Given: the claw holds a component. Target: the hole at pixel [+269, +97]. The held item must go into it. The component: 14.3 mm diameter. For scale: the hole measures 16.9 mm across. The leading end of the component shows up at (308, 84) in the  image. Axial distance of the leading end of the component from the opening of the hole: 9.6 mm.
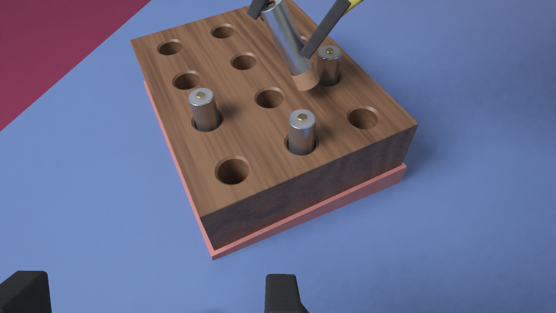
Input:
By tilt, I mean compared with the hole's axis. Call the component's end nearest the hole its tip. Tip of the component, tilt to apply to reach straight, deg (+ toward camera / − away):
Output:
-14°

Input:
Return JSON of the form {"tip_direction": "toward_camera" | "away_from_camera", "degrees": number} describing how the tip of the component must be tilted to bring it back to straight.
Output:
{"tip_direction": "away_from_camera", "degrees": 14}

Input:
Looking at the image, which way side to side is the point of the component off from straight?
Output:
Right

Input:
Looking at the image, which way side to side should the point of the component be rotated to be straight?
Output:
Left
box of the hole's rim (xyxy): [256, 88, 283, 106]
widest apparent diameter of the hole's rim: 27 px
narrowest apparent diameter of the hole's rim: 18 px
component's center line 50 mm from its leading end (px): (271, 4)
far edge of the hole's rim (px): (270, 88)
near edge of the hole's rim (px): (269, 106)
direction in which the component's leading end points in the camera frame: [0.44, 0.71, 0.55]
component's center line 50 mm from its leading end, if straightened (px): (312, 4)
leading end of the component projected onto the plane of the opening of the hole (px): (308, 96)
